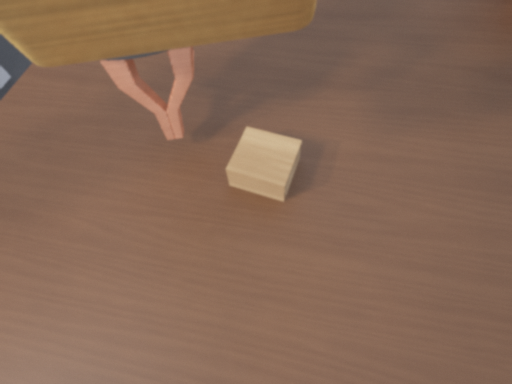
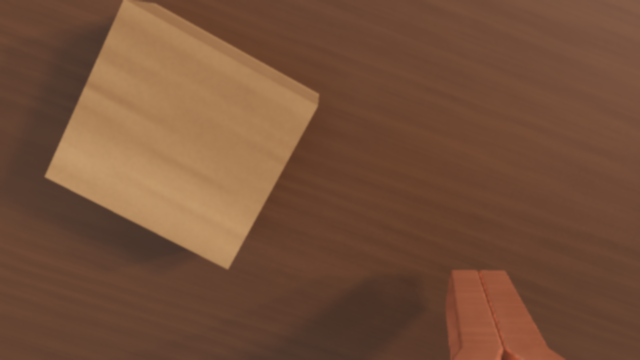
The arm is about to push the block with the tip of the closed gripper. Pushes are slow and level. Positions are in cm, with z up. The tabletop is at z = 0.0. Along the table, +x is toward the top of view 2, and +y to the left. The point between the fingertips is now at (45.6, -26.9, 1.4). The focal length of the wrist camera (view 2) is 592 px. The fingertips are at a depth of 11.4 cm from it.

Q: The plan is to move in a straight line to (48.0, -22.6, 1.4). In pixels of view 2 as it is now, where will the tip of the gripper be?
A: (250, 172)

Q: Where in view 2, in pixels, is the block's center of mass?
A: (190, 132)

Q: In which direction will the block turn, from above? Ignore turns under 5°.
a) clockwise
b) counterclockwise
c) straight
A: c
